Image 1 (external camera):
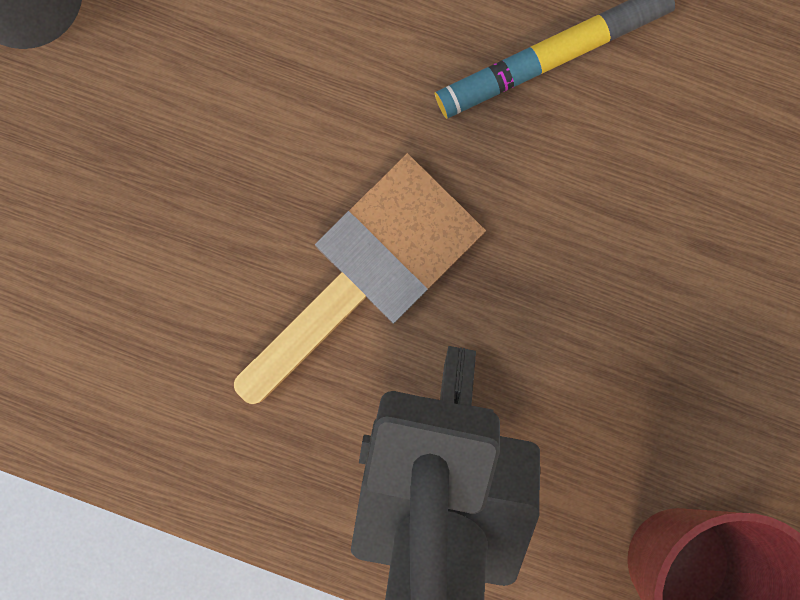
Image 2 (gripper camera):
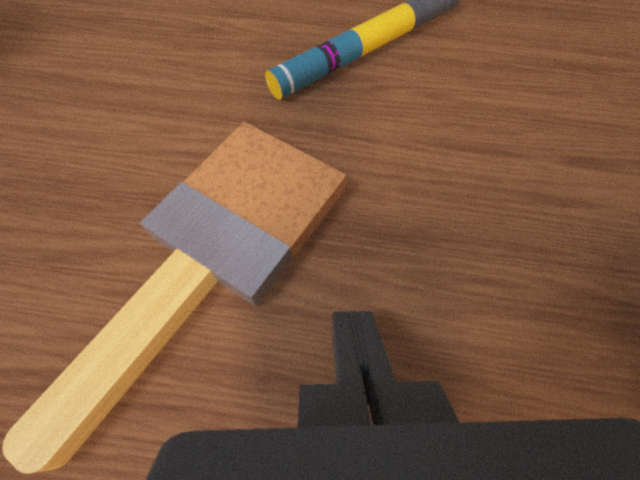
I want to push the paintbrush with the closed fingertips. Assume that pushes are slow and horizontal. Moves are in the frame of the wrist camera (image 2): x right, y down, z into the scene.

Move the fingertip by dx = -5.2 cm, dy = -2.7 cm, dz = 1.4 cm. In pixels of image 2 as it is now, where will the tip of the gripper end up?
(226, 255)

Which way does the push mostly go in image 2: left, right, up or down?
left

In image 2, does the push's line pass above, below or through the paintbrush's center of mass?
Through it

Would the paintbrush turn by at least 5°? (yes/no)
no

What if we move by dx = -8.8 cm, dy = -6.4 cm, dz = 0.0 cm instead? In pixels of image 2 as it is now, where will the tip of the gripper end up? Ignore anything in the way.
(125, 162)
